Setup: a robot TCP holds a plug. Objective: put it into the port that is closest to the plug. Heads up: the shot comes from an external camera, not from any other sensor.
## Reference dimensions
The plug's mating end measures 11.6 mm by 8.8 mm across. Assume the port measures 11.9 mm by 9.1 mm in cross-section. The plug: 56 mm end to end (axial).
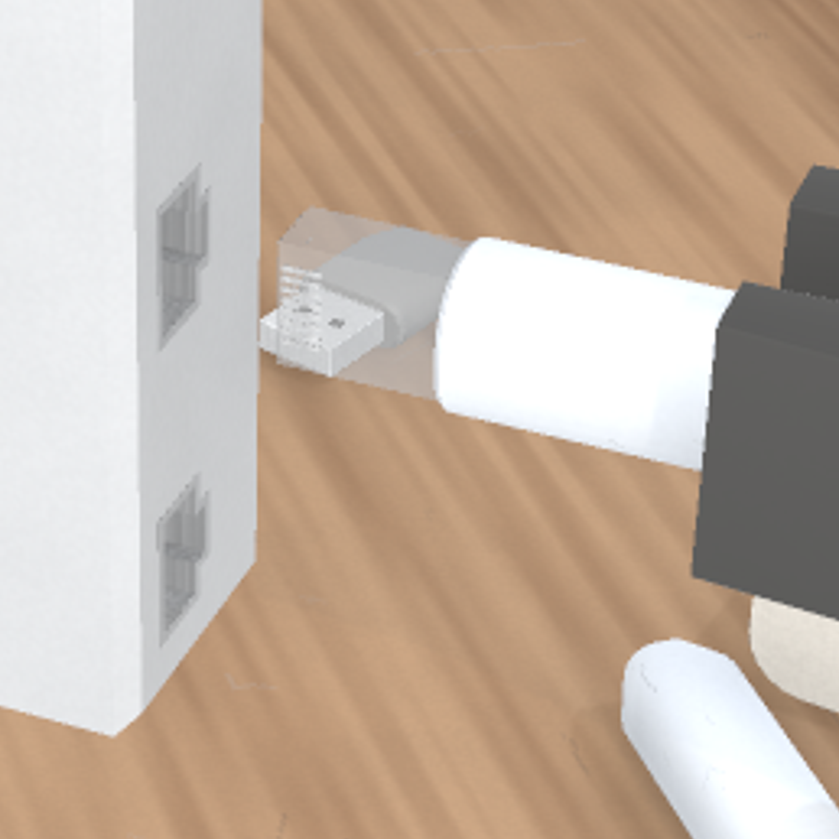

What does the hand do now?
It's lined up and straight, so push it straight in.
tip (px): (290, 284)
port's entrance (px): (178, 258)
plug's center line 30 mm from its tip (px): (634, 362)
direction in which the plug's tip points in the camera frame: [-0.93, -0.23, 0.28]
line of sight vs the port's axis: 69°
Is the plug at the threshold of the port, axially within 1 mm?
no
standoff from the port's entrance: 10.2 mm
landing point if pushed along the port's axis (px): (178, 258)
